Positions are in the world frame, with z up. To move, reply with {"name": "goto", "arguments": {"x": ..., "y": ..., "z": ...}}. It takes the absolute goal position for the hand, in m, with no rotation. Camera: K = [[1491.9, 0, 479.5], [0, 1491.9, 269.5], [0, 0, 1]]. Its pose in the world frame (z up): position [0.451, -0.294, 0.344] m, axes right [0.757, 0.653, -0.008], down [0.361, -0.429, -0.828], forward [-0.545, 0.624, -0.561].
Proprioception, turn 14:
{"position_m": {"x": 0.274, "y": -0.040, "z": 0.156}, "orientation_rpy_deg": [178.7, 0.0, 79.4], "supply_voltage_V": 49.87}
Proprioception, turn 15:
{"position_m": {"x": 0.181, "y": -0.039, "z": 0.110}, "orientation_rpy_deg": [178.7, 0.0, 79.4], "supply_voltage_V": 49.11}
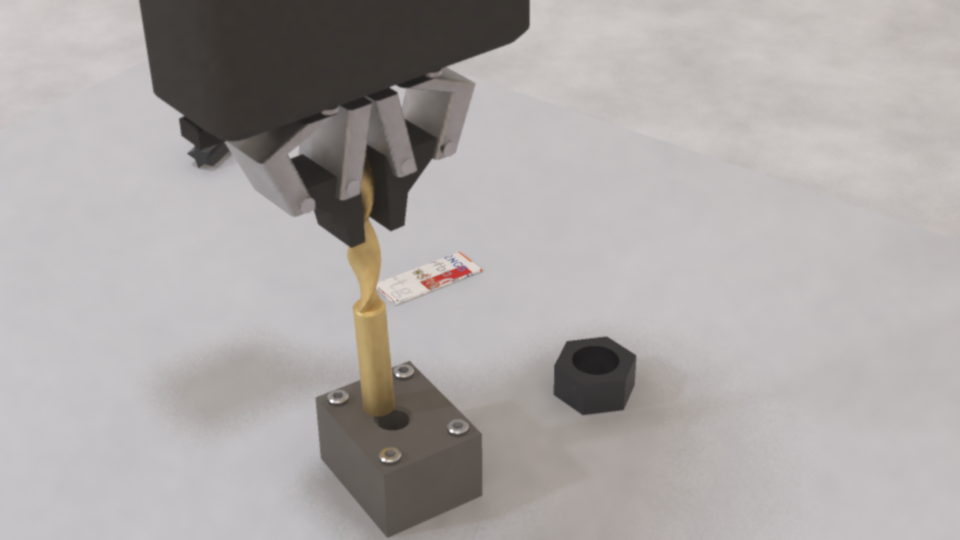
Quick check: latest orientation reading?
[178.7, 0.0, 79.4]

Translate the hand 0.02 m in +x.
{"name": "goto", "arguments": {"x": 0.201, "y": -0.039, "z": 0.110}}
